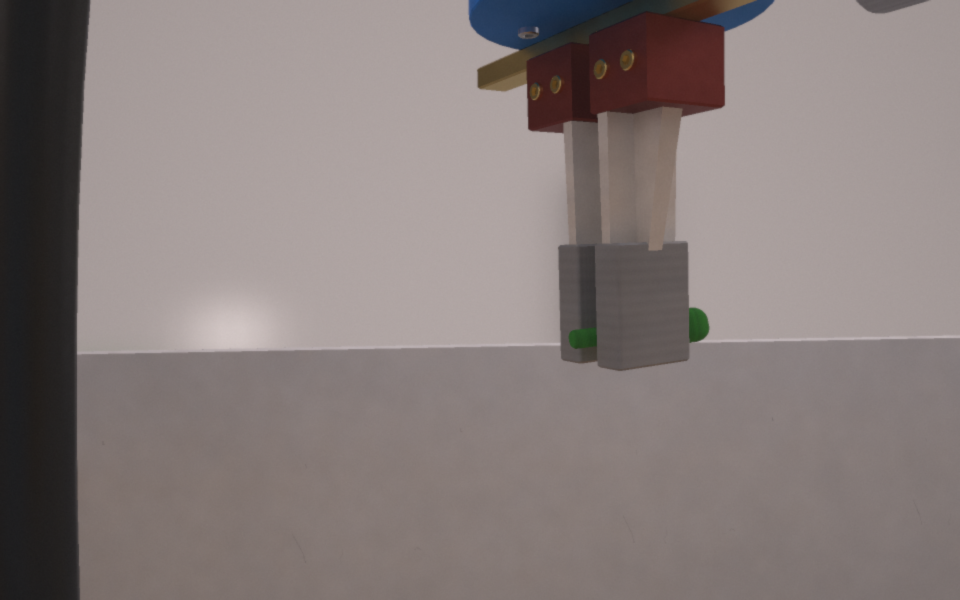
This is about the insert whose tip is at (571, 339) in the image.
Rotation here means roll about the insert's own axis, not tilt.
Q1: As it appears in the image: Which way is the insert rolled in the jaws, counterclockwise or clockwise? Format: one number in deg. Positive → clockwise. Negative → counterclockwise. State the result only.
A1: -13

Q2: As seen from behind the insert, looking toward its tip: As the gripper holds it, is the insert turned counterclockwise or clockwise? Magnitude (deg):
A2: clockwise, 13 degrees

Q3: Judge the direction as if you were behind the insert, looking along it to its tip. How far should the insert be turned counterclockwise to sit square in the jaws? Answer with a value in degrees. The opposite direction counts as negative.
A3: 13

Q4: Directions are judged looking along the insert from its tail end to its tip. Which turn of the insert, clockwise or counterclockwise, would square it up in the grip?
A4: counterclockwise
